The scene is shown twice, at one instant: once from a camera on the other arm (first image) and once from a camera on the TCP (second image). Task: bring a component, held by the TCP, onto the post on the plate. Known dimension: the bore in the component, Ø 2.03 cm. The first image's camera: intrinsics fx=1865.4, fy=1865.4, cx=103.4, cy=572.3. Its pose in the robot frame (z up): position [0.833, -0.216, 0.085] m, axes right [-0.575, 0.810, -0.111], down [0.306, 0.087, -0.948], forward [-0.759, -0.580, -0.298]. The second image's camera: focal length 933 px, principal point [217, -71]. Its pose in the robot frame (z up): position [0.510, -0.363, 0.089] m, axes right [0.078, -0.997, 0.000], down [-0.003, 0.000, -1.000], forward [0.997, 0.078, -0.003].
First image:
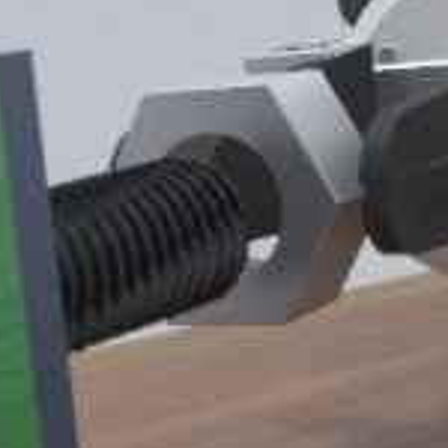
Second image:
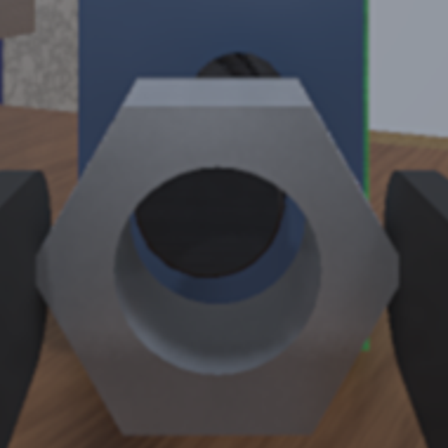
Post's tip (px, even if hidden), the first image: [189, 230]
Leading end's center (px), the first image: [213, 208]
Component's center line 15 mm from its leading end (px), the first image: [262, 192]
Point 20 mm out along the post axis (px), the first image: [267, 206]
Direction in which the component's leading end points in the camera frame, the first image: [-0.51, 0.31, -0.80]
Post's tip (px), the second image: [207, 203]
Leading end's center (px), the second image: [217, 217]
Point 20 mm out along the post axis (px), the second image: [190, 260]
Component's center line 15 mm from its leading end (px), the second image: [217, 263]
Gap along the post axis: 10 mm
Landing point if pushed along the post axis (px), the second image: [223, 193]
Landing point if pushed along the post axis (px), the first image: [175, 220]
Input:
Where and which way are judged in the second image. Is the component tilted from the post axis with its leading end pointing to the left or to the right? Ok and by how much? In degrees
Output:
Left, 4°
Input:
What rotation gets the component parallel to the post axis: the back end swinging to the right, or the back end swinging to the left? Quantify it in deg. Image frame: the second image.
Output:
Left, 4°
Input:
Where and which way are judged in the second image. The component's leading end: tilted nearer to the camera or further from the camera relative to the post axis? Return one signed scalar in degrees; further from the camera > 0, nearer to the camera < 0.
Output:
1
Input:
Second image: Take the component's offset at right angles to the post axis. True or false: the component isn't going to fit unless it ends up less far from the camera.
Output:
False
